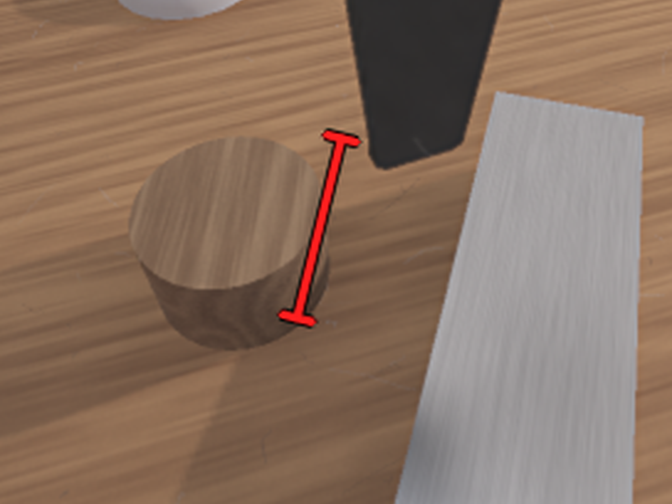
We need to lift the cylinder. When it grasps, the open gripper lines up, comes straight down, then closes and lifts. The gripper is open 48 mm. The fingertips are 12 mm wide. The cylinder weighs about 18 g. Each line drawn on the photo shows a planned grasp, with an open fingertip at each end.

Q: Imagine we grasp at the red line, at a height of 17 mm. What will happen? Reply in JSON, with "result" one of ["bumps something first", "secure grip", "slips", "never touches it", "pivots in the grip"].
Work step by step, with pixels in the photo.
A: Open fingertips: (297, 318) and (341, 138)
Way in: clear.
The fingers overlap it by 7 mm from their tips.
They meet a corner or a slope.
That's too steep for friction to hold.
Answer: {"result": "slips"}
